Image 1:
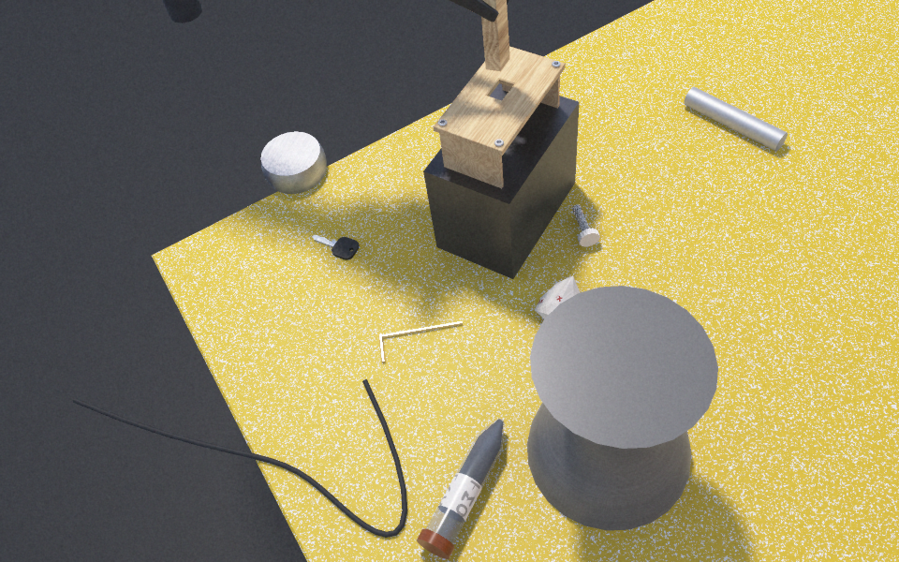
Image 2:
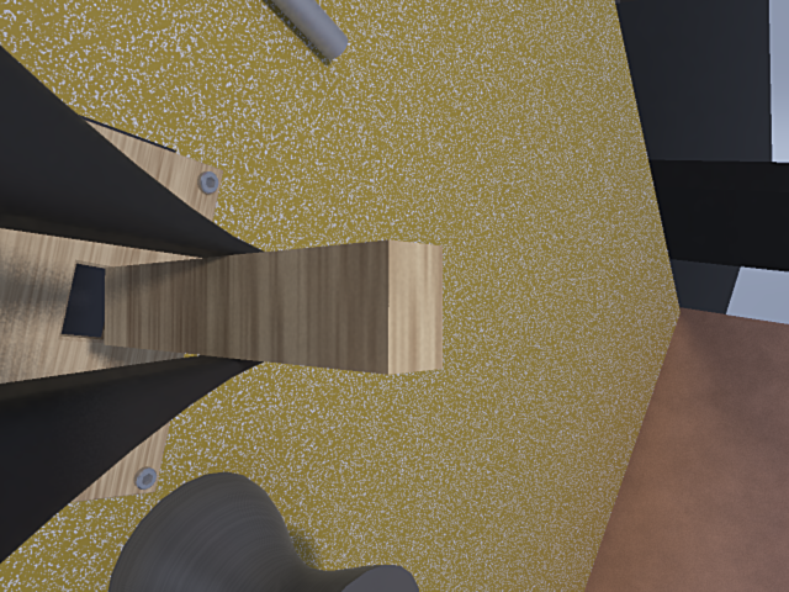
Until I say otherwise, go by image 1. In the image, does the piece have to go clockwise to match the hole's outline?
Yes.
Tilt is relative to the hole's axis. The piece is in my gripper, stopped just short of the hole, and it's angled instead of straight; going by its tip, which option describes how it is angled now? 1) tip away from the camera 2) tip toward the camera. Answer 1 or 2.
2
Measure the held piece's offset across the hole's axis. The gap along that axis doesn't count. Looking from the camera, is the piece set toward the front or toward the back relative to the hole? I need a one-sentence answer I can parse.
It is set toward the back.
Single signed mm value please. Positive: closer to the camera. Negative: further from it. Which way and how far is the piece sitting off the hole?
-3
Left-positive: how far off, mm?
1 mm
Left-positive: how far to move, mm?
-1 mm
